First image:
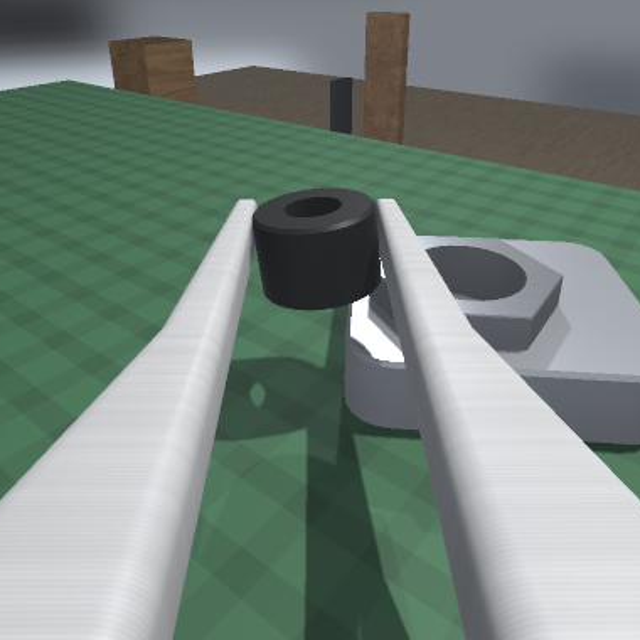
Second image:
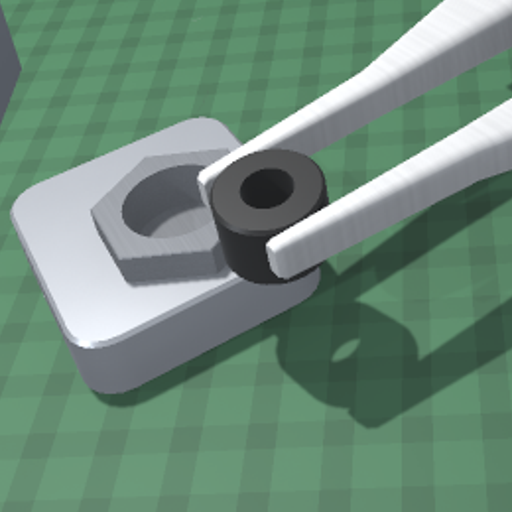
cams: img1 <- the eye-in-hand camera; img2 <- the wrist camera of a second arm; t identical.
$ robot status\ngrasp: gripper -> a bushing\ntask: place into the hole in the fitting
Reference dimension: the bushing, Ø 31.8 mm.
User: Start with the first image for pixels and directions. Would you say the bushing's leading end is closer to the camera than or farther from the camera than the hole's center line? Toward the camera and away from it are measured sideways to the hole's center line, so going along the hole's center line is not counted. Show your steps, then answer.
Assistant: The first image: leading end at [321, 280], hole at [465, 270]
The second image: leading end at [278, 239], hole at [175, 199]
Let g be the gap along the axis, d the offset away from the first image's camera, and s the offset to the right in the first image
s ≈ -39.0 mm
In the first image it looks -7.0 mm out along the axis: 0.89 g + 0.45 d + 0.06 s = -7.0
In the second image it looks 24.2 mm across the axis (right is positive): -0.99 d - 0.17 s = 24.2
Solving: g = 3.7 mm, d = -17.7 mm
Answer: Closer

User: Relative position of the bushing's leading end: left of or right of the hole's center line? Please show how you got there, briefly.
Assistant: Leading end at [321, 280], hole at [465, 270]
Gap along the axis ≈ 3.7 mm
Pushed straight in, it lands at [321, 292]
Its miss has a component of 141.7 px left
Scale that way ≈ 3.63 px/mm
Offset = 141.7 / 3.63 = 39.0 mm
Answer: Left

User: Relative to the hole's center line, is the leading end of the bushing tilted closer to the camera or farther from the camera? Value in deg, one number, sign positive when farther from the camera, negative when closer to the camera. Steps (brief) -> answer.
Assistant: Leading end at [321, 280]
20 mm back along its center line: [313, 210]
If it were straight, that would be at [321, 211]
The difference has a component of 0.8 px farther from the camera
At about 1.59 px/mm, that's 0.8 / 1.59 = 0.5 mm
Its upper end leans asin(0.5 / 20) = 1° that way, so its leading end points closer to the camera
Answer: -1

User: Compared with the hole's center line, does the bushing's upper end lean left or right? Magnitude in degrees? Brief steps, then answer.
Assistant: Leading end at [321, 280]
20 mm back along its center line: [313, 210]
If it were straight, that would be at [321, 211]
The difference has a component of 8.8 px left
At about 3.91 px/mm, that's 8.8 / 3.91 = 2.3 mm
Its upper end leans asin(2.3 / 20) = 7° that way, so its leading end points right
Answer: Left, 7°
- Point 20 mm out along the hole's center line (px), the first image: [472, 206]
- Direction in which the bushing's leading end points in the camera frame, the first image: [0.11, 0.92, 0.37]
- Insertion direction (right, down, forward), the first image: [0.01, 0.91, 0.41]
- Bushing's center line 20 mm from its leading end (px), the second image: [267, 190]
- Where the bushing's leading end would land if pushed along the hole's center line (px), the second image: [280, 249]
